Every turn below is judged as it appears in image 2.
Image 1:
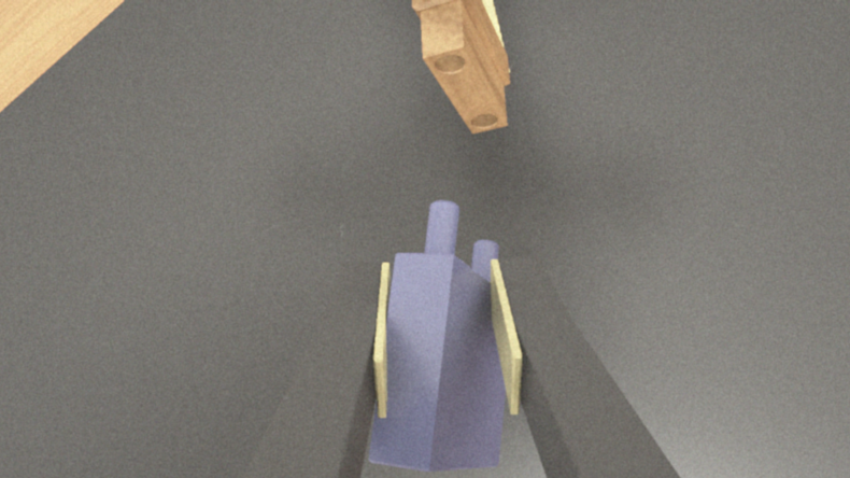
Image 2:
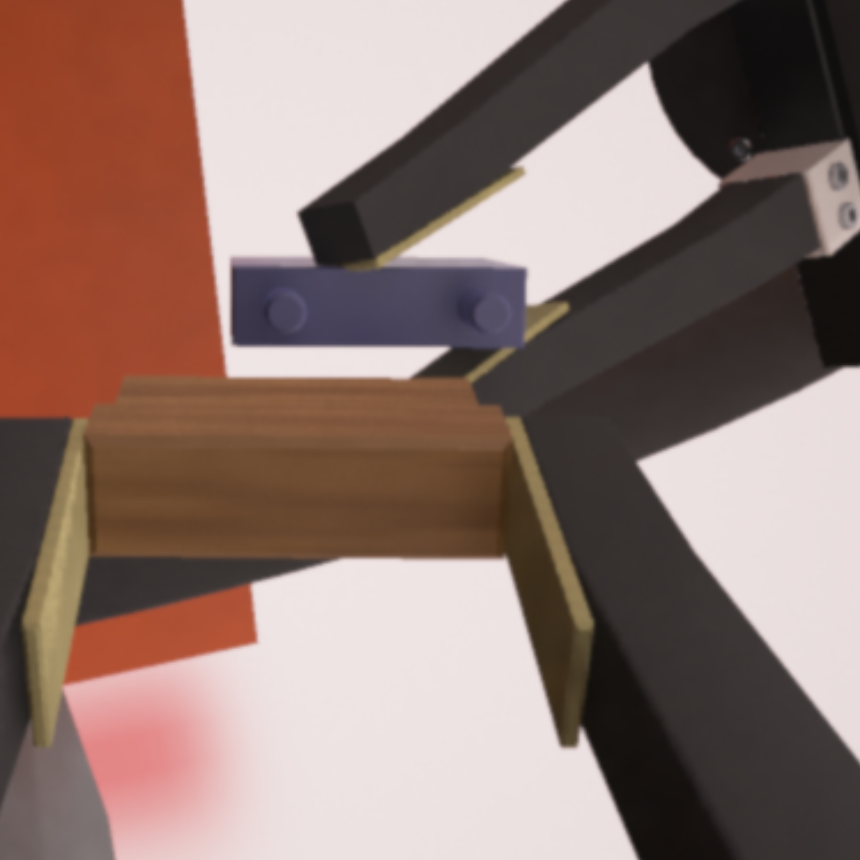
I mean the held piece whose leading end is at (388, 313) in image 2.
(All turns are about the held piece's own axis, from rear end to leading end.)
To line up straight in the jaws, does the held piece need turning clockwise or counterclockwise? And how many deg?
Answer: Counterclockwise, 22°
